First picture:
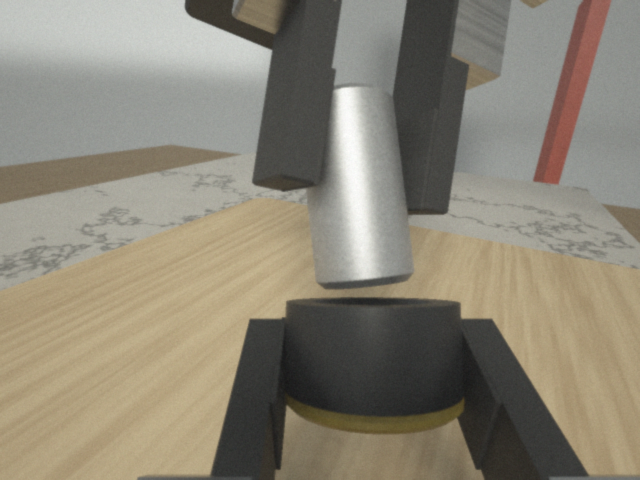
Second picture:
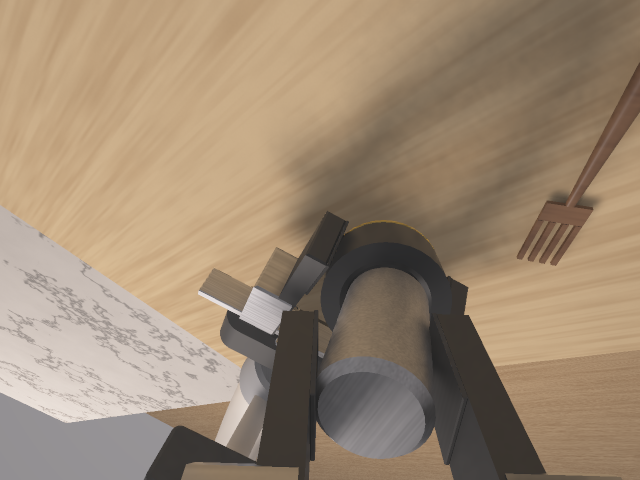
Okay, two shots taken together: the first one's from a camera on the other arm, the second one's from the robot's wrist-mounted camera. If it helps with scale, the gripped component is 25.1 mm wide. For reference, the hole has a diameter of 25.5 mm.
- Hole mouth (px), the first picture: (370, 301)
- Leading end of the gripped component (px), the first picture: (365, 284)
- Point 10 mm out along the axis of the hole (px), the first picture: (370, 260)
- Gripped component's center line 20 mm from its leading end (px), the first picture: (356, 207)
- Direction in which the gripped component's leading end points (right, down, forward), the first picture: [0.11, 0.99, -0.06]
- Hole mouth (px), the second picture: (384, 302)
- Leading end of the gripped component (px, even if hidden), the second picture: (386, 302)
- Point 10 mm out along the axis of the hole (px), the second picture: (386, 319)
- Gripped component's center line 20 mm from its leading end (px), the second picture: (381, 337)
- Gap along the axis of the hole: 4.1 mm
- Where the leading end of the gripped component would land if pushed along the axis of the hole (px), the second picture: (386, 295)
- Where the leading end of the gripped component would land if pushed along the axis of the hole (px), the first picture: (365, 300)
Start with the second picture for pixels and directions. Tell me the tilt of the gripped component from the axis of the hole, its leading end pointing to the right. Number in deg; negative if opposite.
6
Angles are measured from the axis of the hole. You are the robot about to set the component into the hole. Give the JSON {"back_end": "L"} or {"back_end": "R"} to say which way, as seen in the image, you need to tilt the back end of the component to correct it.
{"back_end": "R"}
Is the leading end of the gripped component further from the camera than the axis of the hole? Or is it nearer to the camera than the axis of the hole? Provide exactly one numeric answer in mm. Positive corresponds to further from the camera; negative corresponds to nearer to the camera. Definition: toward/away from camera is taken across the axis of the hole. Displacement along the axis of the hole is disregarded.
-2.5
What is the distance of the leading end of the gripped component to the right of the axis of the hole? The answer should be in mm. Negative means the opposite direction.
0.7
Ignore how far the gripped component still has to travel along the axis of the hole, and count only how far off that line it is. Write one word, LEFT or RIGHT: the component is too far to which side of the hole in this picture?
RIGHT
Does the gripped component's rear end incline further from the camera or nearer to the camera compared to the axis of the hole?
Nearer
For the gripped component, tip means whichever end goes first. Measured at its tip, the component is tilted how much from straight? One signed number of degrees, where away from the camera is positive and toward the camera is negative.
+2°
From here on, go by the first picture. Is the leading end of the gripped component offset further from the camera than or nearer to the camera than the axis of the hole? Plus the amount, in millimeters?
2.3 mm further
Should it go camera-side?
Yes.
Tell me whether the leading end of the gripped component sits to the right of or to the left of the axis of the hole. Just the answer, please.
Left
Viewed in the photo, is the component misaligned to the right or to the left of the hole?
Left
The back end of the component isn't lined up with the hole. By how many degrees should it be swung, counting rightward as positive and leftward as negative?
+6°
